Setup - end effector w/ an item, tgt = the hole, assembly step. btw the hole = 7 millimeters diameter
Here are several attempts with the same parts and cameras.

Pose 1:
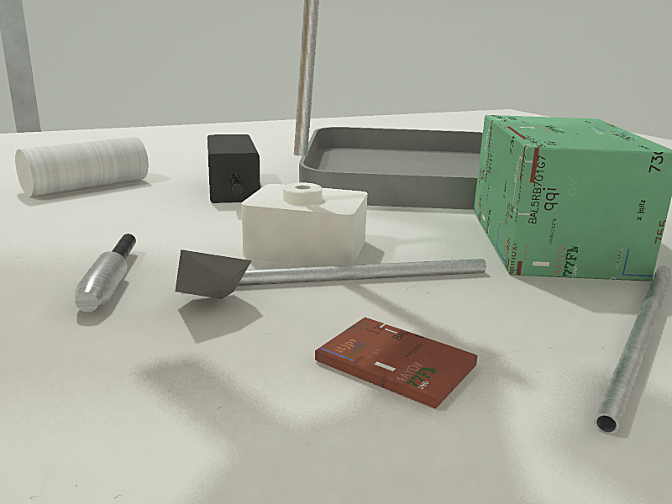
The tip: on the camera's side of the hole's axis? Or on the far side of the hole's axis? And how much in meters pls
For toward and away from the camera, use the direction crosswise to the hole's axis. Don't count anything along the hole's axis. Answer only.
camera's side, 0.0006 m
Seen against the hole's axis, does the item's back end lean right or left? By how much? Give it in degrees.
right, 4°
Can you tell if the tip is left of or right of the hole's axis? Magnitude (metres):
left, 0.0011 m
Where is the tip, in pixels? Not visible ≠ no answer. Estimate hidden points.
(300, 155)
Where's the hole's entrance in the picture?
(302, 187)

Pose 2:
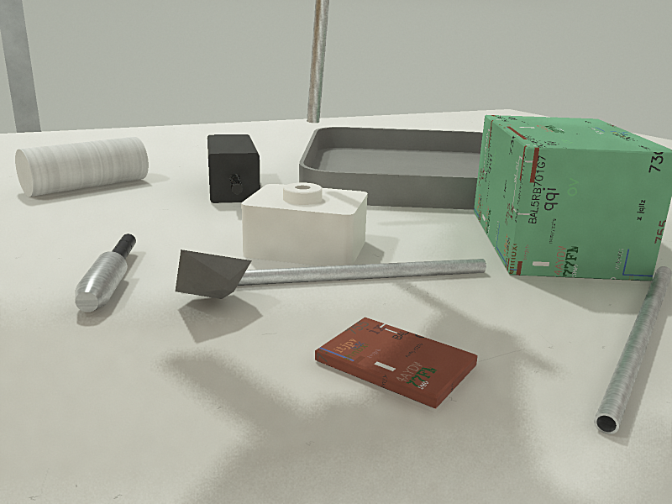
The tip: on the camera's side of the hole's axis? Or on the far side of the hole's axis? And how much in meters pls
far side, 0.0292 m
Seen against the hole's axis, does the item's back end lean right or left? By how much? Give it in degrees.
right, 4°
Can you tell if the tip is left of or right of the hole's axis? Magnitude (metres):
right, 0.0043 m
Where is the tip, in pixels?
(313, 121)
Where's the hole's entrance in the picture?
(302, 187)

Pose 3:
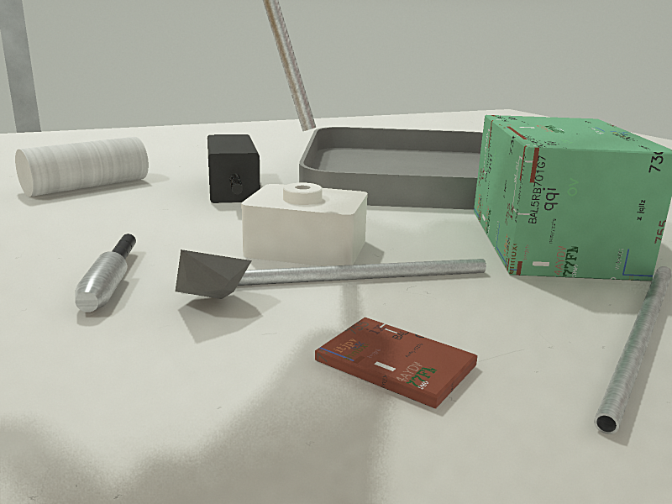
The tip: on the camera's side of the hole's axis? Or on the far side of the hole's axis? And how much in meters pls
camera's side, 0.0020 m
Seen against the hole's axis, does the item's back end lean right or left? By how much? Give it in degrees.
left, 18°
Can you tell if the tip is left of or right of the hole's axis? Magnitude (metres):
right, 0.0026 m
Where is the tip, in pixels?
(309, 129)
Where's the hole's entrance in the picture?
(302, 187)

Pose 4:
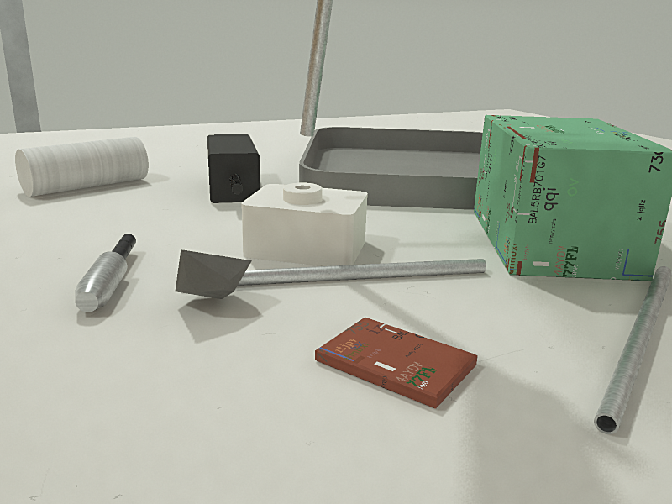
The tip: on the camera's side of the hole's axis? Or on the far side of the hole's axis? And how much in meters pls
camera's side, 0.0006 m
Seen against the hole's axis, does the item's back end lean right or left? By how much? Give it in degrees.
right, 7°
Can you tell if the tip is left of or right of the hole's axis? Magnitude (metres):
right, 0.0015 m
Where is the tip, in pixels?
(306, 134)
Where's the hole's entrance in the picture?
(302, 187)

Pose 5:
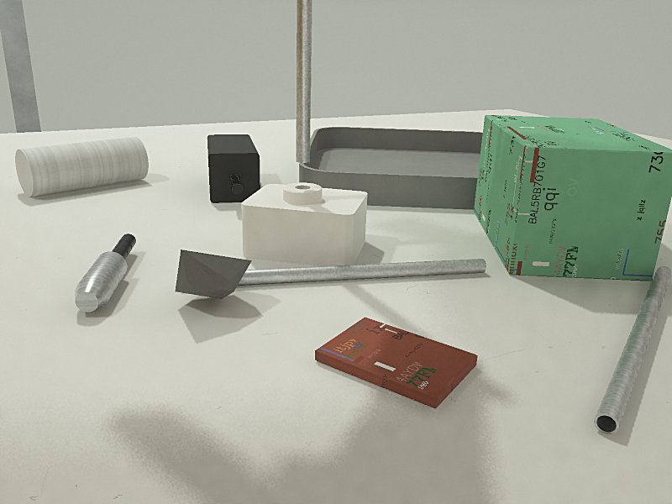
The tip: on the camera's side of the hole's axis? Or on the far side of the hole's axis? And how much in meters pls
0.0000 m
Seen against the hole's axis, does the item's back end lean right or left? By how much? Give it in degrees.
0°
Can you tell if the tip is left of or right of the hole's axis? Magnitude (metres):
0.0000 m
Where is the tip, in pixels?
(303, 161)
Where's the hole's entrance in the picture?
(302, 187)

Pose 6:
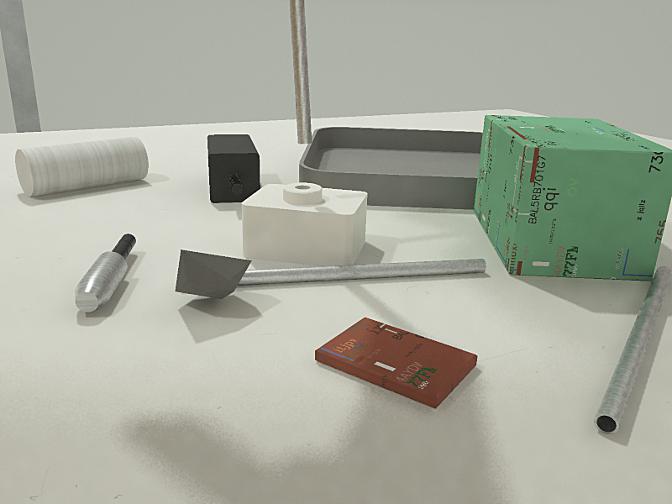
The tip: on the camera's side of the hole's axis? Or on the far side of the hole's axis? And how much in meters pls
far side, 0.0013 m
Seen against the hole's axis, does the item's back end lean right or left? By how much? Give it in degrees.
left, 4°
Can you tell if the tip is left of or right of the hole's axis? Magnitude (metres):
right, 0.0008 m
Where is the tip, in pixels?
(305, 143)
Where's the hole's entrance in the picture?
(302, 187)

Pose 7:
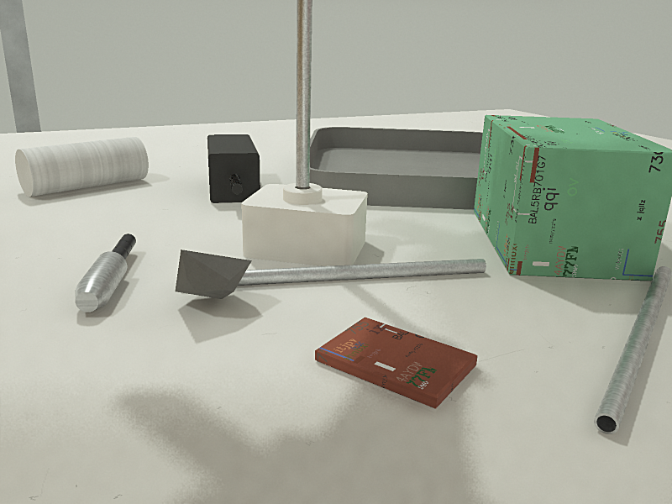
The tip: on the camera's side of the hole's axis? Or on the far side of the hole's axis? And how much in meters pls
camera's side, 0.0001 m
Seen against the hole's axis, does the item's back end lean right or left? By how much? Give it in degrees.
0°
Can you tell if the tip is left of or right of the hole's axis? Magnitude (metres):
left, 0.0001 m
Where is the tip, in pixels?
(302, 185)
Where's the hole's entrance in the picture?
(302, 187)

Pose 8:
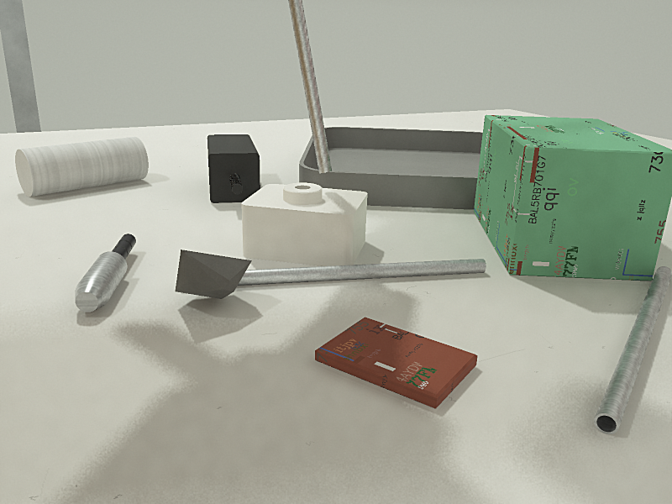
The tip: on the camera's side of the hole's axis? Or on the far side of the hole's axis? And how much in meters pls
far side, 0.0152 m
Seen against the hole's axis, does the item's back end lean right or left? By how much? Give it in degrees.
left, 11°
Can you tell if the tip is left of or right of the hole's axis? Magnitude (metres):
right, 0.0103 m
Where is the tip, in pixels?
(325, 172)
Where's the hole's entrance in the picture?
(302, 187)
